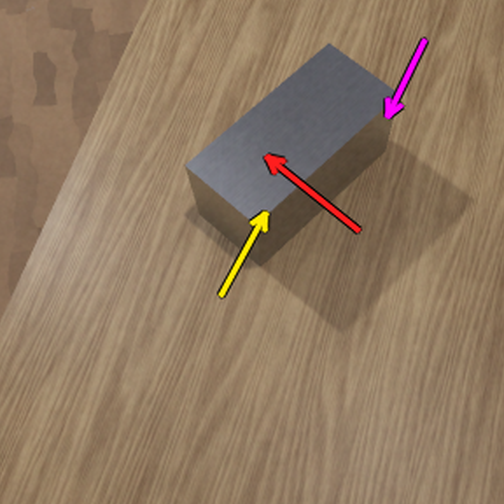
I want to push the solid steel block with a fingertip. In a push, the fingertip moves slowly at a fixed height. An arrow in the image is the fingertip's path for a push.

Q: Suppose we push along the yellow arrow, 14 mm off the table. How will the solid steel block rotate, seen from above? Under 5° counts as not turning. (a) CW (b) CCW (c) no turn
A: c
